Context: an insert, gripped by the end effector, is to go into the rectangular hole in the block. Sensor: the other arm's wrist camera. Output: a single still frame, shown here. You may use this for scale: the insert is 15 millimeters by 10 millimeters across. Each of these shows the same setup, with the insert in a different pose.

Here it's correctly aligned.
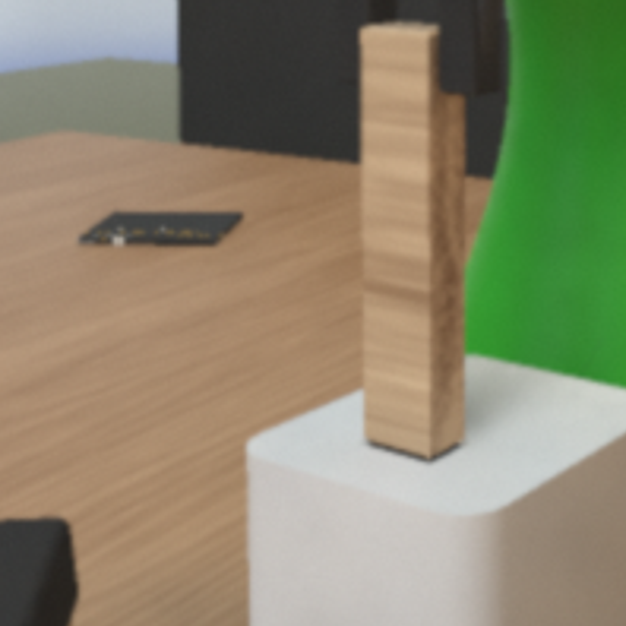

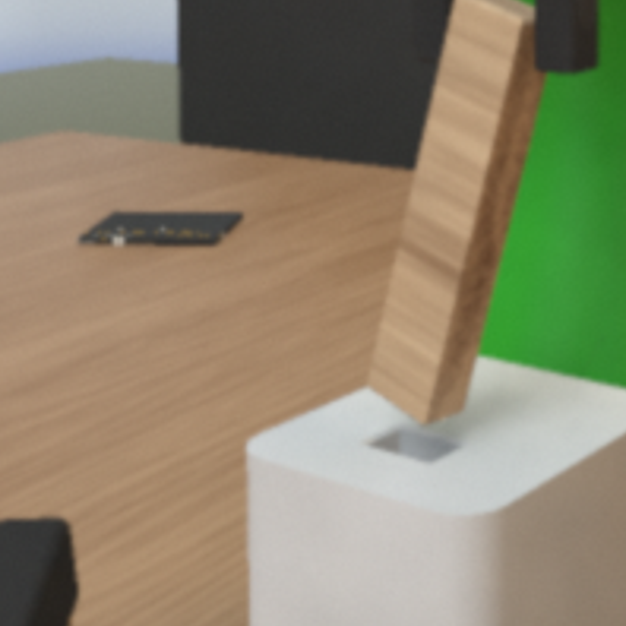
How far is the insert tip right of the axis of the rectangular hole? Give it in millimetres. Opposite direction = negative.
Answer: 0.0
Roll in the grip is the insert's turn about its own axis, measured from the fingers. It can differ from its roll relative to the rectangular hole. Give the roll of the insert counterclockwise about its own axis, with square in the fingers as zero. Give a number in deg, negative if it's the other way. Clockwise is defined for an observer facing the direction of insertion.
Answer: -5
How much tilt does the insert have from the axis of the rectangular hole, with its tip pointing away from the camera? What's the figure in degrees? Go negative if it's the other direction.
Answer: 9
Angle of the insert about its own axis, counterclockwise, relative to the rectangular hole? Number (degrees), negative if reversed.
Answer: -5
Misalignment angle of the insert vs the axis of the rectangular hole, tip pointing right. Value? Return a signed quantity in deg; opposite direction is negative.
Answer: -12
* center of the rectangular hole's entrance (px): (414, 442)

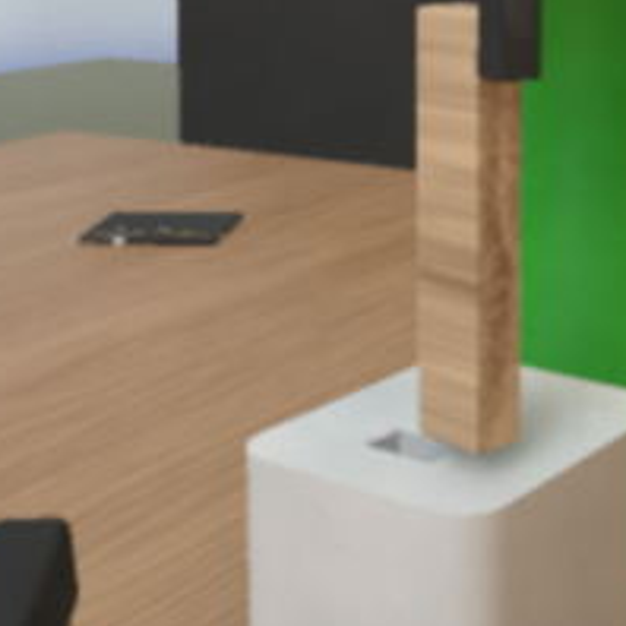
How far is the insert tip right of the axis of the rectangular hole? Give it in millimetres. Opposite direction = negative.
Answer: 9.6
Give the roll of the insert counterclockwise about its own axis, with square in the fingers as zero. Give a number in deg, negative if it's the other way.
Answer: 17
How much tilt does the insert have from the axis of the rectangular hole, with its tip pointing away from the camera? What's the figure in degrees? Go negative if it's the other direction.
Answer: 0
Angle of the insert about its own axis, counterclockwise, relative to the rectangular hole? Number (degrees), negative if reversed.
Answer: -10
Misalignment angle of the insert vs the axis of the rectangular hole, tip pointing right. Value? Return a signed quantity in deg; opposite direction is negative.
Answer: 0
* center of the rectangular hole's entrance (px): (414, 442)

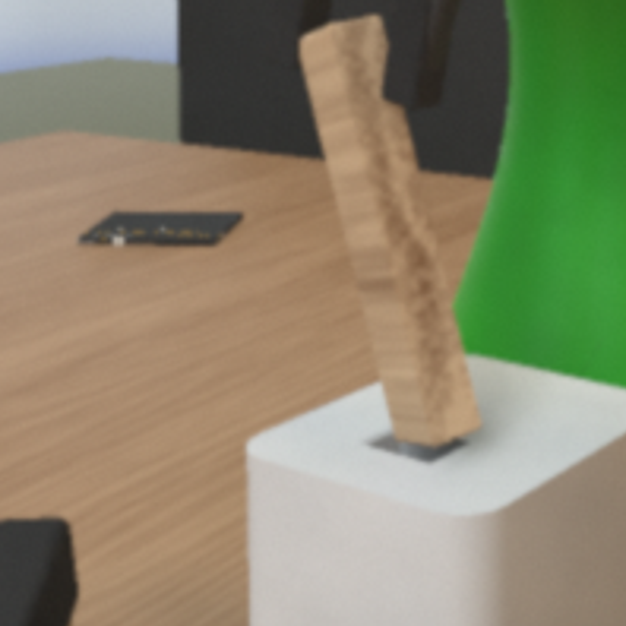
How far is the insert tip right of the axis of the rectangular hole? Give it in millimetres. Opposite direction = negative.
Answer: 4.4
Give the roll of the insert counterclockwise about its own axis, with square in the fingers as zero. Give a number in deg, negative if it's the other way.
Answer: -22
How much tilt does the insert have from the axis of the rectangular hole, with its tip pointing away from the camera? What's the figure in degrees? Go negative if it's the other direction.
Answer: -10
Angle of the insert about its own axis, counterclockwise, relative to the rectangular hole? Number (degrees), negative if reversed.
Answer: -23
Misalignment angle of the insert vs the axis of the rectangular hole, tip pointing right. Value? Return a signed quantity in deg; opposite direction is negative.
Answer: 14
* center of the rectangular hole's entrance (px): (414, 442)

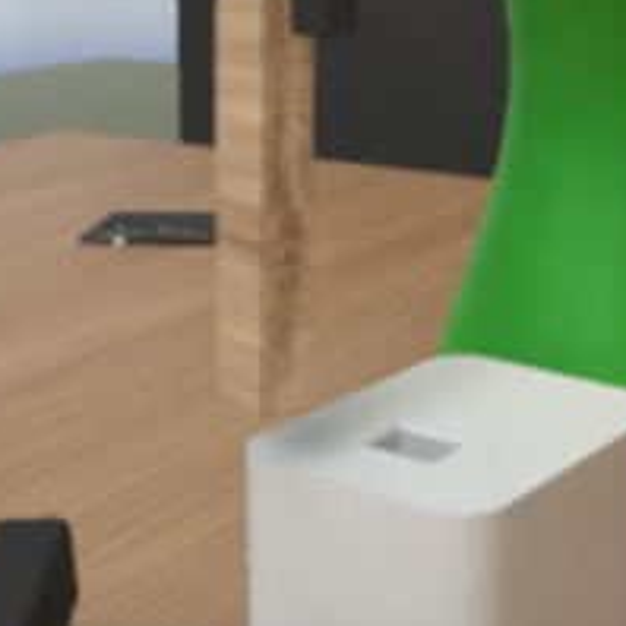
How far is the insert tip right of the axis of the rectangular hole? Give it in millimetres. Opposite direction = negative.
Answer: -26.0
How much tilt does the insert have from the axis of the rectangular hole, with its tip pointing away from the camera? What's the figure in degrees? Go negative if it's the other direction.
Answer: -2
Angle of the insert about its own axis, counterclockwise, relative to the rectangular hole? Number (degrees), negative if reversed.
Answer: -16
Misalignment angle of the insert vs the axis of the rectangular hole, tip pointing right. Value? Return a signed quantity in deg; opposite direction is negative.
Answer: -1
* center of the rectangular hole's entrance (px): (414, 442)
